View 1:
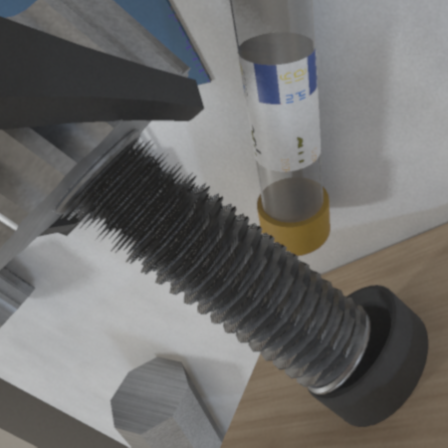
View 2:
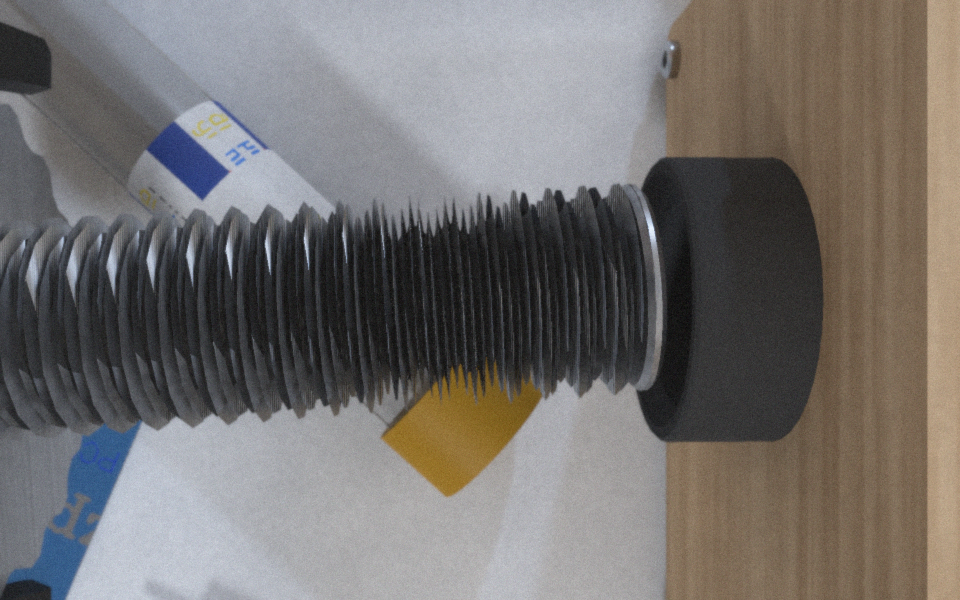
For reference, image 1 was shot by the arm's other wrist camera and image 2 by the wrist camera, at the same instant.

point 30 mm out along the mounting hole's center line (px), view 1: (251, 254)
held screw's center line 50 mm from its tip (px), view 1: (144, 203)
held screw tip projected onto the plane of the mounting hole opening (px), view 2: (669, 286)
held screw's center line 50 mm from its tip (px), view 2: (97, 324)
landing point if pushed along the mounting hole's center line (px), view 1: (347, 356)
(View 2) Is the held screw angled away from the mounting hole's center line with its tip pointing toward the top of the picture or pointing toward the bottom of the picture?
up
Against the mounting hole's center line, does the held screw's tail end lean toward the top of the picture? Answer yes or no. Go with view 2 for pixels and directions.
no
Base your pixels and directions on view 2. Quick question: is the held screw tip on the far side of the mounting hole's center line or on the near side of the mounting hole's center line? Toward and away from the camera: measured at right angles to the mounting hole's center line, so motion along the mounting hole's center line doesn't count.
near side
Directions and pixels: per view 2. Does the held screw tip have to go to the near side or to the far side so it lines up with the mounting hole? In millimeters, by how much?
far side, 4.8 mm
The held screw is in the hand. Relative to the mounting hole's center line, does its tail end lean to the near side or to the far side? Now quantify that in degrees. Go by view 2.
0 deg
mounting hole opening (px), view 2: (656, 299)
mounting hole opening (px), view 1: (348, 337)
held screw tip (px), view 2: (641, 286)
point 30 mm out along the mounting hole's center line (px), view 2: (351, 299)
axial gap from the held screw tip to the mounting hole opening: 2.6 mm
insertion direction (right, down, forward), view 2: [1.00, 0.00, 0.05]
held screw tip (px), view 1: (339, 349)
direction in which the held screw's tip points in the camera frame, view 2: [1.00, -0.07, 0.05]
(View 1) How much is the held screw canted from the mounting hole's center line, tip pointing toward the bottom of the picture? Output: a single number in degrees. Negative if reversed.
-2
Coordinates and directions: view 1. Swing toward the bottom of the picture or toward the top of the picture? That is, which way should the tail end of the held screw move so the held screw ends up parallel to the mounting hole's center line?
up
